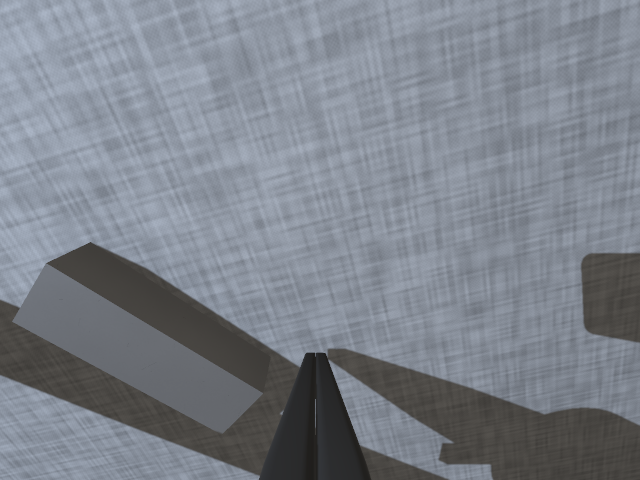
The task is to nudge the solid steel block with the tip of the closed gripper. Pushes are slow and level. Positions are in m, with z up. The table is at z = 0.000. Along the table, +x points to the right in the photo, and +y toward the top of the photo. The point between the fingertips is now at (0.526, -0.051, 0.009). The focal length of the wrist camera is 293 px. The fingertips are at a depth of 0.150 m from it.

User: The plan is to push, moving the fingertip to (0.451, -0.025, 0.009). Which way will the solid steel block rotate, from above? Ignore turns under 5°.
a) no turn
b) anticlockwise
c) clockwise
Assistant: a

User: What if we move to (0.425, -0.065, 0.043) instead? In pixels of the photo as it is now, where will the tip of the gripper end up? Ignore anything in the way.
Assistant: (73, 443)

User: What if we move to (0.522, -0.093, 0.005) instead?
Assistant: (310, 410)

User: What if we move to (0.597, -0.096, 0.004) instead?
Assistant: (438, 411)

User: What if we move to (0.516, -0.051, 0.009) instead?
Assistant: (297, 356)

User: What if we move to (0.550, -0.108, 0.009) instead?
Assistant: (358, 435)
